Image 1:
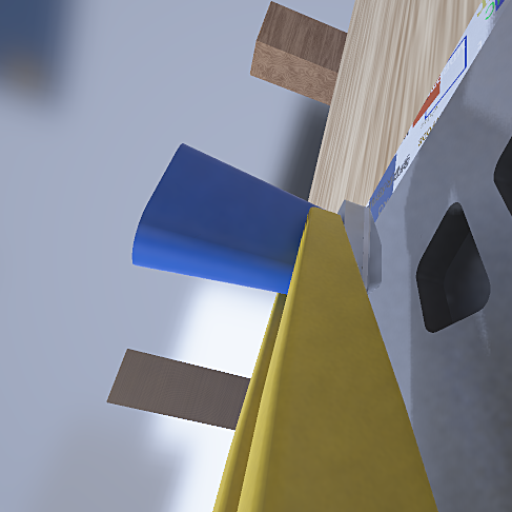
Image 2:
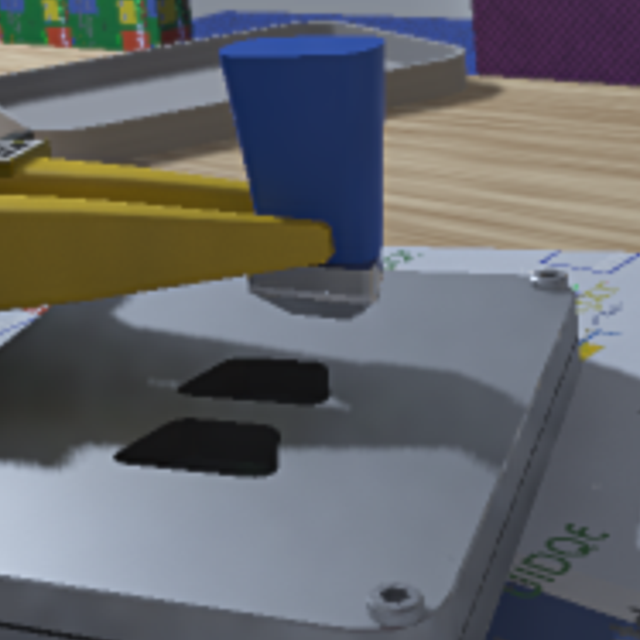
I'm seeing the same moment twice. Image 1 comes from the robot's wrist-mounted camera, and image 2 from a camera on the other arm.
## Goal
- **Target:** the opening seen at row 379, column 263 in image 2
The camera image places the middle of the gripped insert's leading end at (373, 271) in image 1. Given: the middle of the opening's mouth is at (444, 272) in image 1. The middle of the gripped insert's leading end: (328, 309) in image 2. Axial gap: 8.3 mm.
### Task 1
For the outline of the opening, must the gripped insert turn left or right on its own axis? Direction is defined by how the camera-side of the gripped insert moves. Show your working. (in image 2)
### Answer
Across its tip, its midline runs from (297, 305) to (361, 312)
Matched to the opening, that would run from (295, 307) to (362, 310)
So it's rolled about 8° left
Answer: right

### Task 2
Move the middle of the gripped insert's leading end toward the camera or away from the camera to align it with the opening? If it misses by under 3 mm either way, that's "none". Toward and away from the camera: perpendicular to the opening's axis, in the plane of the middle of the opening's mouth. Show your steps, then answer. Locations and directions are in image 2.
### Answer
Image 2: tip at (328, 309), opening at (263, 379)
Image 1: tip at (373, 271), opening at (444, 272)
Let g be the gap along the axis, d the offset away from image 2's camera, and s the offset to the right in image 2
s ≈ 12.4 mm
In image 2 it looks 11.0 mm out along the axis: 0.92 g + 0.38 d - 0.01 s = 11.0
In image 1 it looks 4.6 mm across the axis (down is positive): 0.95 d - 0.31 s = 4.6
Solving: g = 8.4 mm, d = 8.9 mm
Answer: toward

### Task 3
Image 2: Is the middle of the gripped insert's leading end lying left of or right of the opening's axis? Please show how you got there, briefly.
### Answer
Tip at (328, 309), opening at (263, 379)
Gap along the axis ≈ 8.3 mm
Pushed straight in, it lands at (333, 354)
Its miss has a component of 72.6 px right
Scale that way ≈ 5.83 px/mm
Offset = 72.6 / 5.83 = 12.5 mm
Answer: right

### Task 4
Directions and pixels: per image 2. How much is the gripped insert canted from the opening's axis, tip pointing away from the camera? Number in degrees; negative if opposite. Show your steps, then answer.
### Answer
If it were straight, the gripped insert would be seen about 70° from end-on
It's seen about 69° from end-on
Its back end leans 70 - 69 = 1° toward the camera, so its tip points away from the camera
Answer: 1
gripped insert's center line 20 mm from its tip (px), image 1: (288, 243)
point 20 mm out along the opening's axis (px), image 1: (347, 241)
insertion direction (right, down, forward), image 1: [0.94, 0.29, 0.17]
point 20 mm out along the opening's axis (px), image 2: (250, 267)
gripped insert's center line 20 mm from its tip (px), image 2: (316, 200)
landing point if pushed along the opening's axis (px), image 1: (406, 281)

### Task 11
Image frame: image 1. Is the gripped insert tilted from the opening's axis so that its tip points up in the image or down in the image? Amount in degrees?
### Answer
1° down
